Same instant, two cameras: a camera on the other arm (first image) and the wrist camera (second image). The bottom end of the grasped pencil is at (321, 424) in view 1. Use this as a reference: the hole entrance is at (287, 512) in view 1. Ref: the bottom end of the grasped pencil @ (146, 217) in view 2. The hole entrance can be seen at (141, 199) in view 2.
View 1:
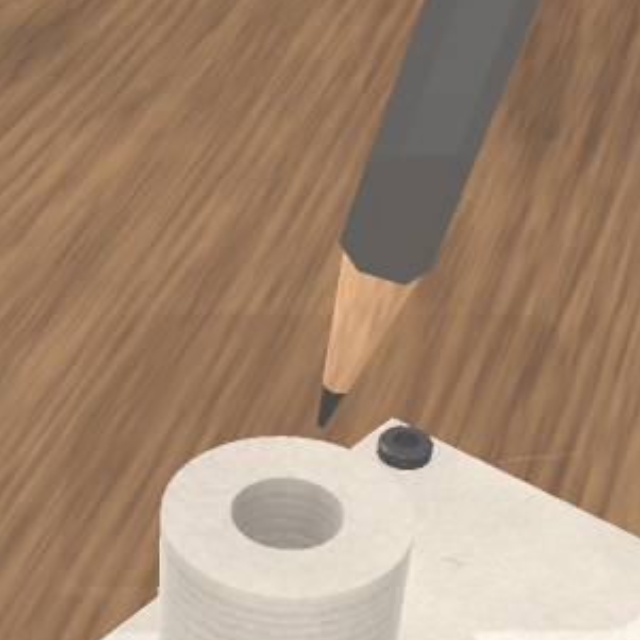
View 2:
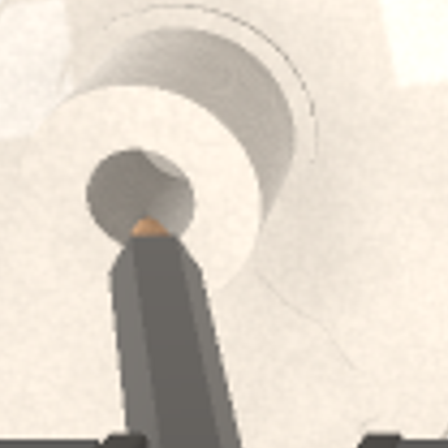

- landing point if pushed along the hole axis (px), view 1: (312, 508)
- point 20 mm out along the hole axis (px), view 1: (305, 305)
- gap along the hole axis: 9 mm
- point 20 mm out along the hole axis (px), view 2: (96, 264)
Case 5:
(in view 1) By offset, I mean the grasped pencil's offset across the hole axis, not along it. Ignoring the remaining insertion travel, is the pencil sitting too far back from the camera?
Yes.
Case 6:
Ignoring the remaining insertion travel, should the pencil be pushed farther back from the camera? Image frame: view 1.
No.
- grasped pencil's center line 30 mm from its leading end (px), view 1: (450, 82)
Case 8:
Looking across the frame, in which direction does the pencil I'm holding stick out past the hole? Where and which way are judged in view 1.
To the right.
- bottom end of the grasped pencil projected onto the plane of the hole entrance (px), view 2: (163, 190)
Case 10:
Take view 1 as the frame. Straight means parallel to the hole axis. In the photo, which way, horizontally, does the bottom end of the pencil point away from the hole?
Left
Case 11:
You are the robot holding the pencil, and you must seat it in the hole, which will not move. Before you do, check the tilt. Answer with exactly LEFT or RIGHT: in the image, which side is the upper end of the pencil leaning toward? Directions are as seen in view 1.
RIGHT
